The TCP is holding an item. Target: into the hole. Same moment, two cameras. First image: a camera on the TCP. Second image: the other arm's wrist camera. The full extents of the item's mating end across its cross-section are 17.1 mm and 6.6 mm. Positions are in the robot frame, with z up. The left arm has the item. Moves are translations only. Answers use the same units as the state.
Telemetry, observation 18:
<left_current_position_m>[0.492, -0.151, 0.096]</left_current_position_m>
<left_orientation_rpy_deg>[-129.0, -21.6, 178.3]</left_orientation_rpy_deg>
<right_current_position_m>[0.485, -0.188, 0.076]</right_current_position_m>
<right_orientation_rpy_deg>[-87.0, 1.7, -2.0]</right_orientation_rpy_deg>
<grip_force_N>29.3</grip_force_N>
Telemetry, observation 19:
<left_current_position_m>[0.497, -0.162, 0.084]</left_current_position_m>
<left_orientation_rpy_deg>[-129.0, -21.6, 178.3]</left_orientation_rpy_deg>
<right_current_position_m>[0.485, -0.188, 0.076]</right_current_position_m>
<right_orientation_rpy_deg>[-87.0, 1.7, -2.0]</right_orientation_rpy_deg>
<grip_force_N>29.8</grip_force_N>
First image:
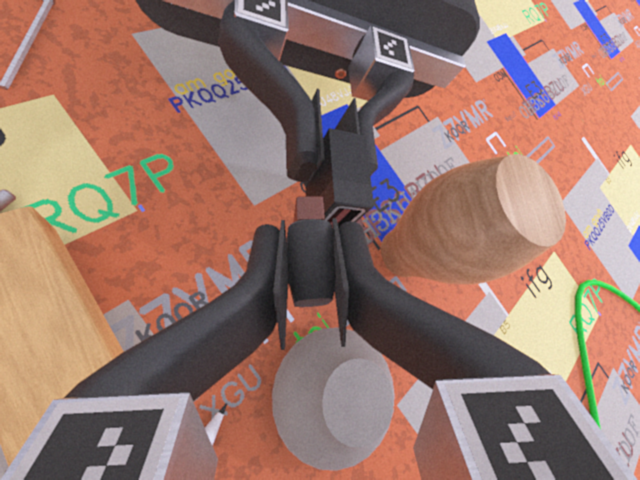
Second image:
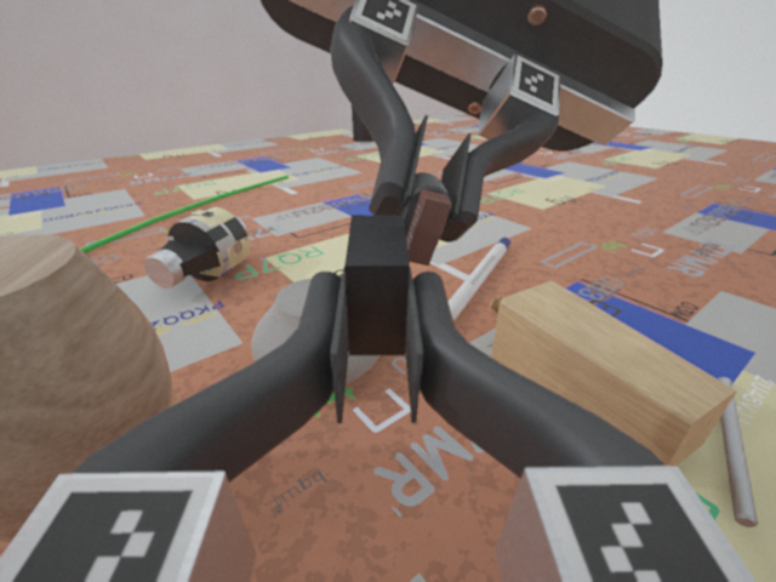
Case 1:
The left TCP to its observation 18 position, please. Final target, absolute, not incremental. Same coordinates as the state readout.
[0.492, -0.151, 0.096]

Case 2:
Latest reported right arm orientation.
[-87.0, 1.7, -2.0]
